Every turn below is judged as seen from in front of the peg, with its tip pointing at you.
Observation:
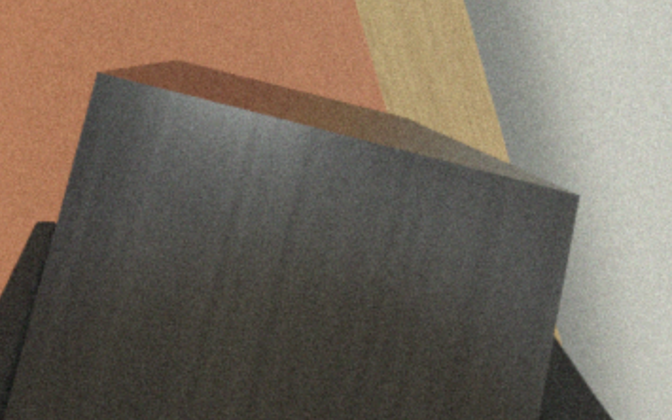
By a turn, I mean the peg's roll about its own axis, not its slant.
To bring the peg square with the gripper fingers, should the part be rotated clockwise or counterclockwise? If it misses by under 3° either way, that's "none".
clockwise

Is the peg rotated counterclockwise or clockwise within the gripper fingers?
counterclockwise
